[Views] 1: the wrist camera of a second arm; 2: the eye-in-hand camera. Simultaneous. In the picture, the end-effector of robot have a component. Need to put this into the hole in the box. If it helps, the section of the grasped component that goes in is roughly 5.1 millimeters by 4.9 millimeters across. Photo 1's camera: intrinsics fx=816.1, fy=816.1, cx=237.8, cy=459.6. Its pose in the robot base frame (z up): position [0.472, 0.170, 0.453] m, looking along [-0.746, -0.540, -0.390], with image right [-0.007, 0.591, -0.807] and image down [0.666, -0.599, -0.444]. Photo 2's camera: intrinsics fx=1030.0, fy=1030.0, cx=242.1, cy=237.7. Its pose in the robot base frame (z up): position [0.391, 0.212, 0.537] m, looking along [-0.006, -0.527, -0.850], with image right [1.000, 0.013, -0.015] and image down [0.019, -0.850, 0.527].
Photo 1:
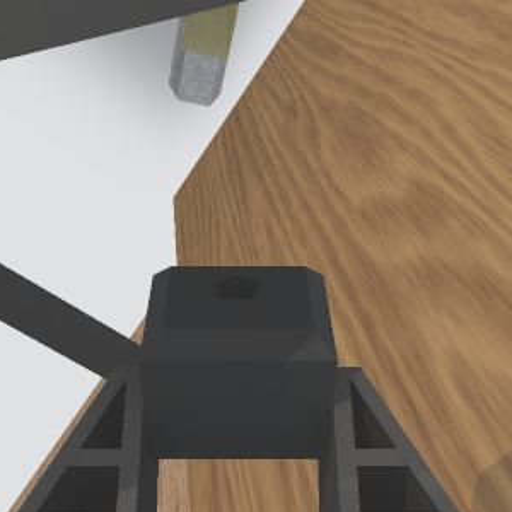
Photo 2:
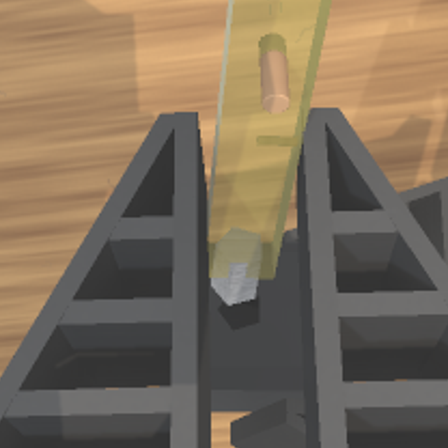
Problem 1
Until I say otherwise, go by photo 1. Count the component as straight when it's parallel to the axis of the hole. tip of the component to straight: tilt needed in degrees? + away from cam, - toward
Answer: -7°

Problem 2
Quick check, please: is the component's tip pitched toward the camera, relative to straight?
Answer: No

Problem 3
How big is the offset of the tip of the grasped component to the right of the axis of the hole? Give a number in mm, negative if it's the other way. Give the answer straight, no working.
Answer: -4.1

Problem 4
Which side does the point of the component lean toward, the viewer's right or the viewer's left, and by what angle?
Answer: The viewer's left, 13°

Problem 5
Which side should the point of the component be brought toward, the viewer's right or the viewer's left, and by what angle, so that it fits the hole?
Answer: The viewer's right, 13°
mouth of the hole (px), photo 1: (236, 287)
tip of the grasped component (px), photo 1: (194, 94)
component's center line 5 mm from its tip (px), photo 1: (204, 41)
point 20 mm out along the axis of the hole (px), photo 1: (236, 104)
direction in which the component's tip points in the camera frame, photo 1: [-0.23, 0.67, 0.71]
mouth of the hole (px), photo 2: (240, 309)
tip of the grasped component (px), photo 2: (234, 287)
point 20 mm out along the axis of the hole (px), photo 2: (236, 255)
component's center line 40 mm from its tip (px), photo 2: (275, 23)
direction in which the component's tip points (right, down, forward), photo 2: [-0.09, 0.57, 0.82]
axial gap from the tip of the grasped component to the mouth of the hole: 20.9 mm
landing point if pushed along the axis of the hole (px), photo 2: (238, 339)
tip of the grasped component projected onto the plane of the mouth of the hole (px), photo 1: (200, 287)
